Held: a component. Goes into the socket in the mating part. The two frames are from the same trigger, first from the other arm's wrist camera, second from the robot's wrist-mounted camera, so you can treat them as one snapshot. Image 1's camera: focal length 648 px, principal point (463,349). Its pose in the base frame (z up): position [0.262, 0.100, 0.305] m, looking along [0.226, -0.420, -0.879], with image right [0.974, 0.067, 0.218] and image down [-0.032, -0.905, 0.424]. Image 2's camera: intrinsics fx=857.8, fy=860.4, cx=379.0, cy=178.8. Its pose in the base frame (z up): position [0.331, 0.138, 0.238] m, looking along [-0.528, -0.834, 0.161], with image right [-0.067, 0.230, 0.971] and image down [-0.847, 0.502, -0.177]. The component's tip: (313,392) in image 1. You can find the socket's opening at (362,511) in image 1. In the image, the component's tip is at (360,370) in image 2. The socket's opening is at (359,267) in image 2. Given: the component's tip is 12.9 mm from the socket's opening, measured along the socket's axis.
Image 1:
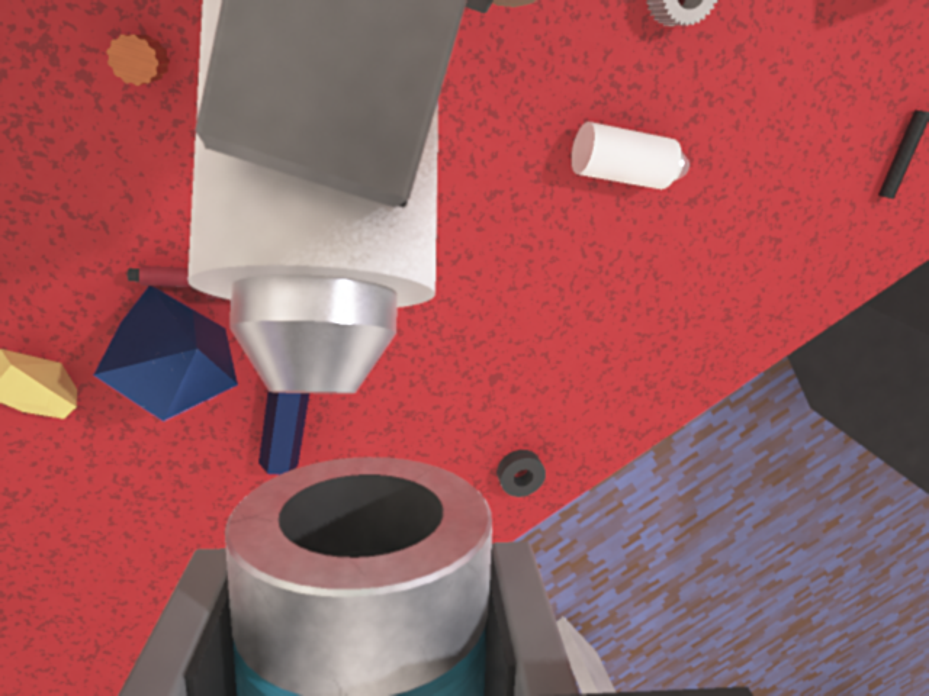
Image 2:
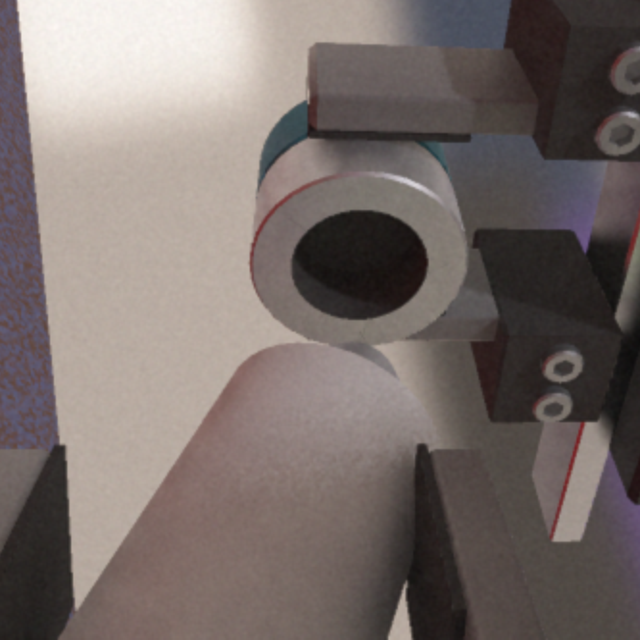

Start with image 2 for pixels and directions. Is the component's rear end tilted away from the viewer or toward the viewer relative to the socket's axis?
toward

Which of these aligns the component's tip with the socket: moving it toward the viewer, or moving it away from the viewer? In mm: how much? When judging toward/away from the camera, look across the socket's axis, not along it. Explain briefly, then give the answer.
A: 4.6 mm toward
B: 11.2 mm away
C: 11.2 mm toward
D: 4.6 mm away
Image 2: tip at (360,370), socket at (359,267)
Image 1: tip at (313,392), socket at (362,511)
Let g be the gap along the axis, d the offset away from image 2's camera, and s the offset to the right in image 2
s ≈ -0.7 mm
In image 2 it looks 11.5 mm out along the axis: 0.61 g + 0.79 d = 11.5
In image 1 it looks 11.5 mm out along the axis: 0.87 g - 0.02 d - 0.49 s = 11.5
Solving: g = 12.9 mm, d = 4.6 mm
=> A

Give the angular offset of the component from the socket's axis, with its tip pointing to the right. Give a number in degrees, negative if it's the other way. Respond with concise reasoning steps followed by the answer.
Tip at (360,370)
30 mm back along its center line: (248,606)
If it were straight, that would be at (377,630)
The difference has a component of 128.2 px to the left
At about 12.11 px/mm, that's 128.2 / 12.11 = 10.6 mm
Its rear end leans asin(10.6 / 30) = 21° that way, so its tip points to the right
=> 21

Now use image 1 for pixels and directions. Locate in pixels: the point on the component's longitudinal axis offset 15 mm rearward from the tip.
(318,242)

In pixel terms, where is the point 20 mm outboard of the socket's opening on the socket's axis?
(360,322)

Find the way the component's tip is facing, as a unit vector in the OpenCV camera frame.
[-0.01, 1.00, -0.09]

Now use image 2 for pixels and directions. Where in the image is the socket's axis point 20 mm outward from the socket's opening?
(368,386)

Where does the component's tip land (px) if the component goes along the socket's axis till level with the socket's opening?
(355,296)

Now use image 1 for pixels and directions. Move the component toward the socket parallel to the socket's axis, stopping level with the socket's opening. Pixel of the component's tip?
(317,510)
